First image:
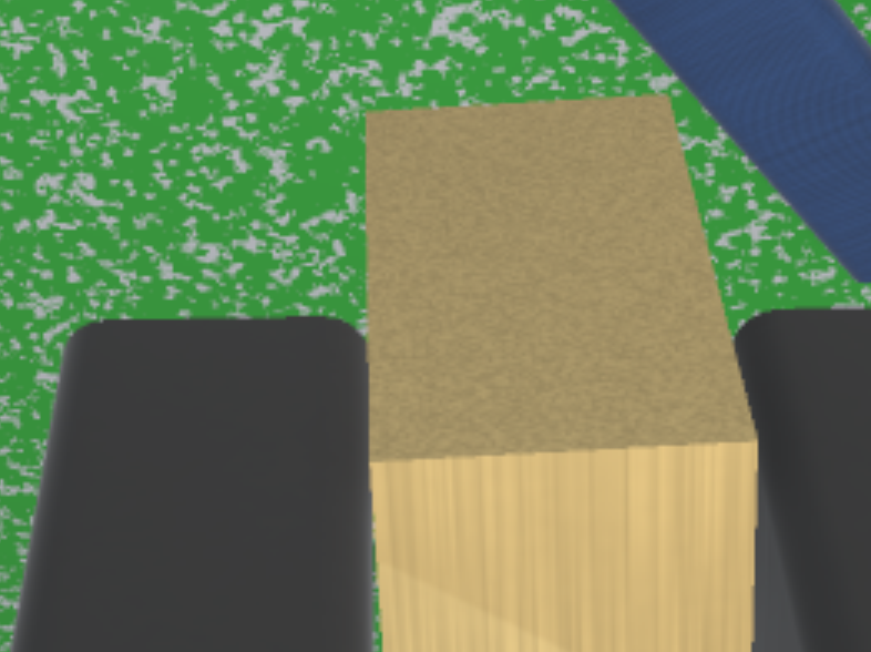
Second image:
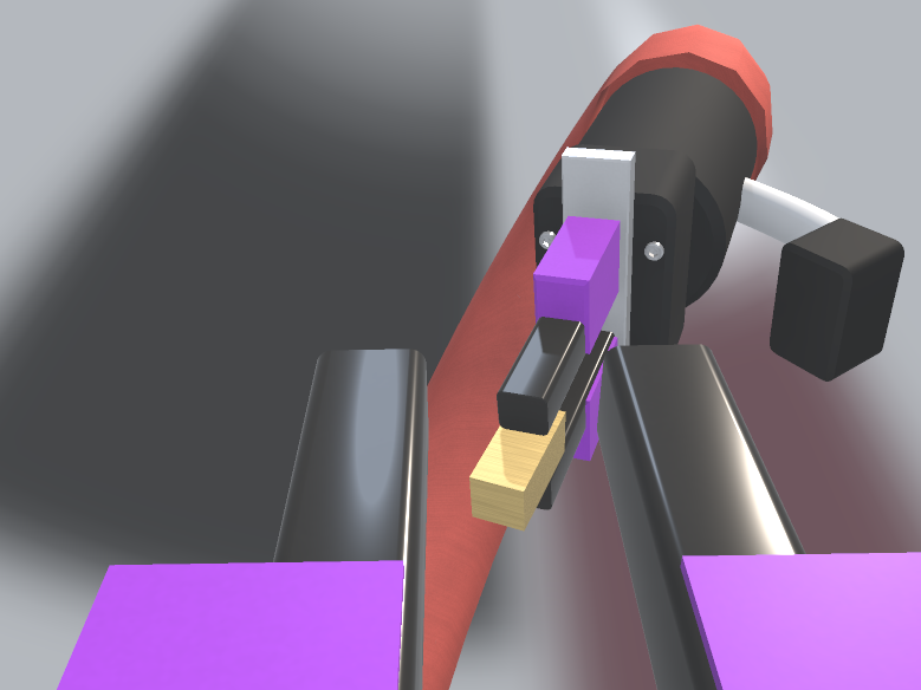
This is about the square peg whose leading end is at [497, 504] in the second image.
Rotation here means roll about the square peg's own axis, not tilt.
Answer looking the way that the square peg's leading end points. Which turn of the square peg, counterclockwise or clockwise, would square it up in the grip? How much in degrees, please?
2 degrees clockwise

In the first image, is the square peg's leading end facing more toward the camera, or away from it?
Away

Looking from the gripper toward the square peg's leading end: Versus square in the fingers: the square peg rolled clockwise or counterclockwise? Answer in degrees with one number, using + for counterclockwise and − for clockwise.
2

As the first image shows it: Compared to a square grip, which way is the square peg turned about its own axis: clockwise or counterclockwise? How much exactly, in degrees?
2 degrees counterclockwise
